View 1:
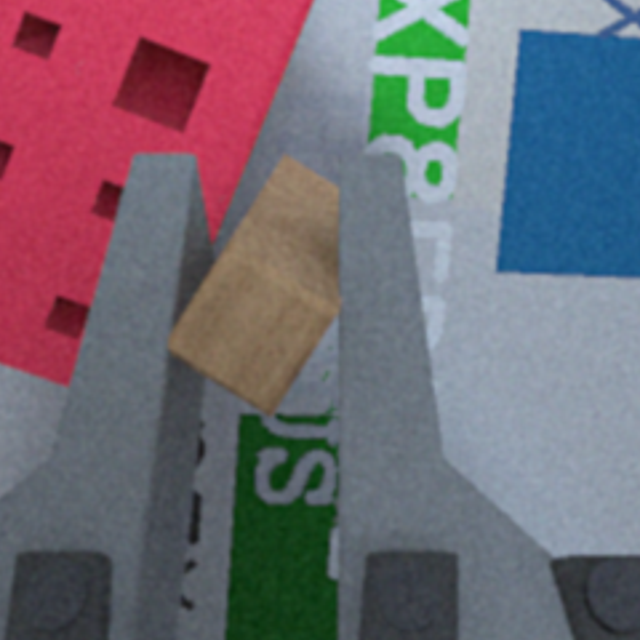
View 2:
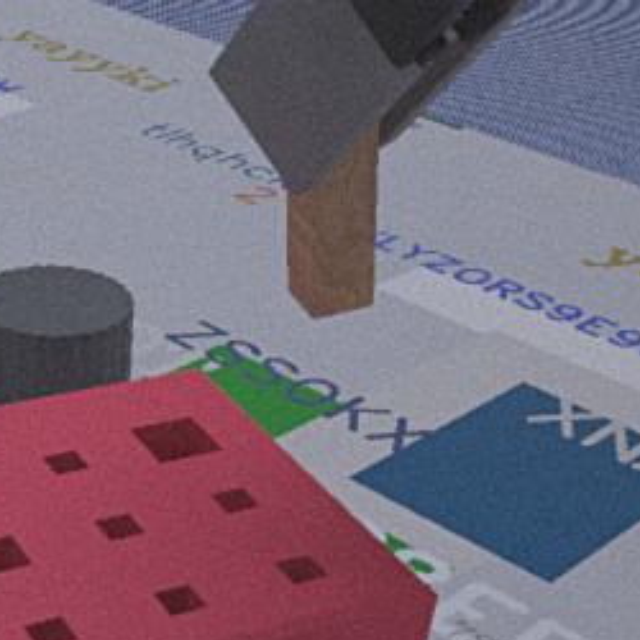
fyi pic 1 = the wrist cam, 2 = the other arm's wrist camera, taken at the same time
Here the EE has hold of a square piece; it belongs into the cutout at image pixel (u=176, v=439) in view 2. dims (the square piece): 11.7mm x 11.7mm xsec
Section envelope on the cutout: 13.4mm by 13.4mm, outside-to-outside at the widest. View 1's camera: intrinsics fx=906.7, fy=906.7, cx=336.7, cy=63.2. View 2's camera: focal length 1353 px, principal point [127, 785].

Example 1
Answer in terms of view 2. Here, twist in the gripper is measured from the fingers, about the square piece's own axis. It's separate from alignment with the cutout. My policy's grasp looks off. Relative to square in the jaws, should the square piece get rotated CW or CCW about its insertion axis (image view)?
CCW
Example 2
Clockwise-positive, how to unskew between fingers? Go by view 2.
-32°
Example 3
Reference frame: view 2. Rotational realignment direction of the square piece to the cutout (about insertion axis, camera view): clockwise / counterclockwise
counterclockwise
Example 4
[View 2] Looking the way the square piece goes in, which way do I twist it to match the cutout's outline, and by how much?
Counterclockwise, 9°
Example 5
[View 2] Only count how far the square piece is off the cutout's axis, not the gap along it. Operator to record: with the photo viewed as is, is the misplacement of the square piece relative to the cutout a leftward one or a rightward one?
Rightward
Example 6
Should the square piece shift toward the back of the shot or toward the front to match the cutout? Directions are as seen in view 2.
Toward the front
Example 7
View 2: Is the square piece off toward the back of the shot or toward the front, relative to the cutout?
Toward the back
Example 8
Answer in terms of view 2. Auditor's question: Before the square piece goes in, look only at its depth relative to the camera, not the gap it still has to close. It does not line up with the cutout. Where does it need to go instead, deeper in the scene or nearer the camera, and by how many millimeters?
Nearer the camera, 10.1 mm
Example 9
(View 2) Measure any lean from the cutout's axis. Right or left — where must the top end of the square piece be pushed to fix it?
It must be pushed to the right.
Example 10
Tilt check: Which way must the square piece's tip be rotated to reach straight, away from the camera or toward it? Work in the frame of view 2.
The tip must be rotated 3° toward the camera.
